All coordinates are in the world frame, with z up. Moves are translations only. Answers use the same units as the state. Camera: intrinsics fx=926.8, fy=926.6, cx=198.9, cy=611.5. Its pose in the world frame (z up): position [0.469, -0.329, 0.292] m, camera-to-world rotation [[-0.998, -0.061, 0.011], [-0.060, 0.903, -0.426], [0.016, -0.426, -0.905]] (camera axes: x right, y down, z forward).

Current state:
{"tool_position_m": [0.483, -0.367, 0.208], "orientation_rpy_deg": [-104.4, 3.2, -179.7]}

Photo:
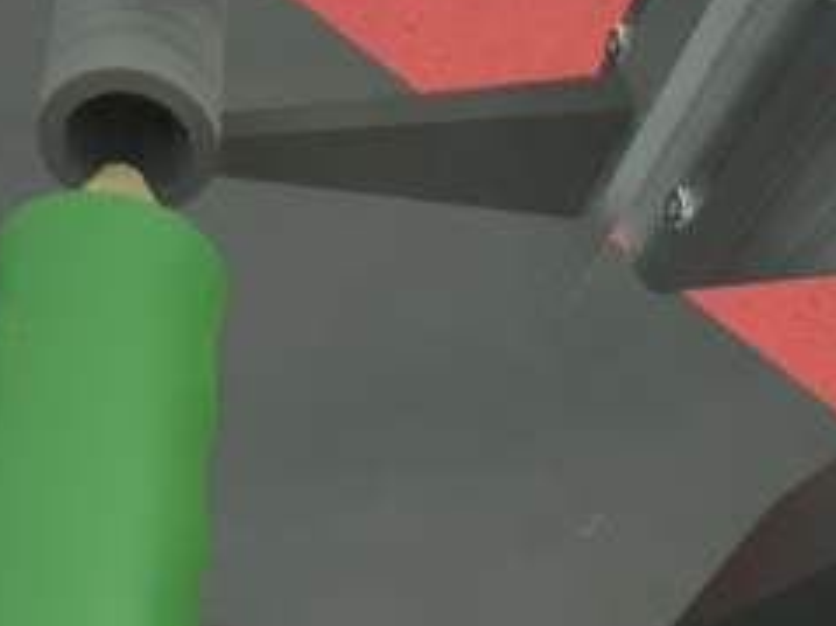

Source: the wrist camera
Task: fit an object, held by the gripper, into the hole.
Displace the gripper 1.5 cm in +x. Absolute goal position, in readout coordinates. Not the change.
[0.498, -0.367, 0.208]
